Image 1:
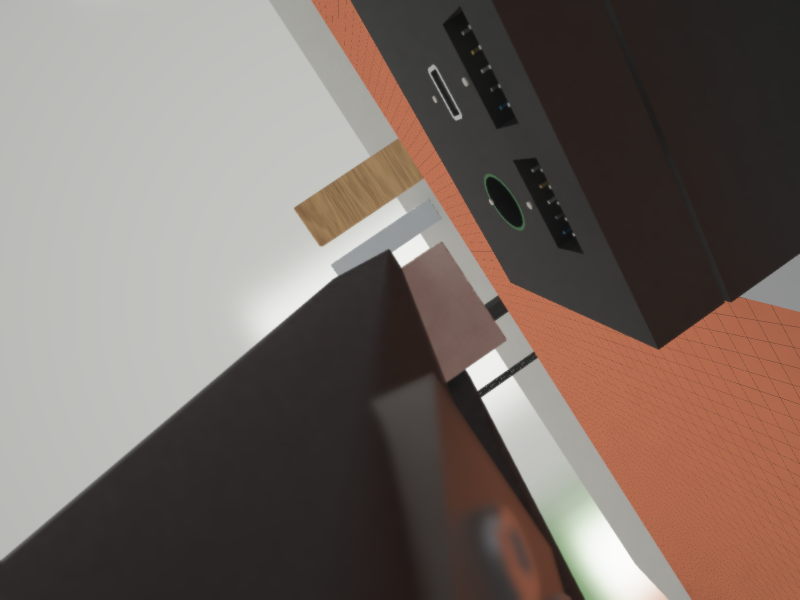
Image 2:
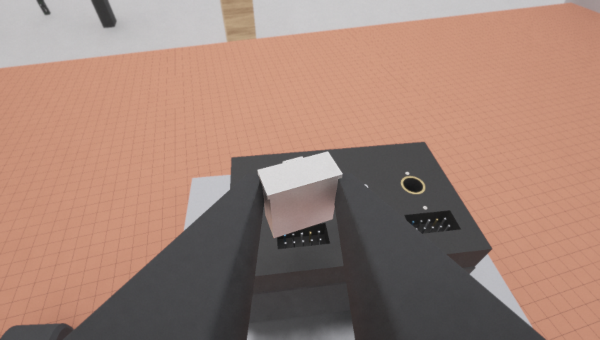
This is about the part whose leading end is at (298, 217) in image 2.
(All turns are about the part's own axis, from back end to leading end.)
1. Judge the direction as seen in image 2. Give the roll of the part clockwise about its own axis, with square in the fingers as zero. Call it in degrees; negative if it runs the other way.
-21
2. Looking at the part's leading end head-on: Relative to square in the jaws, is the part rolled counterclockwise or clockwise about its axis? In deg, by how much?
clockwise, 21 degrees
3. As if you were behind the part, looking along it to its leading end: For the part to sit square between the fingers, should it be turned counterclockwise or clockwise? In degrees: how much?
clockwise, 21 degrees
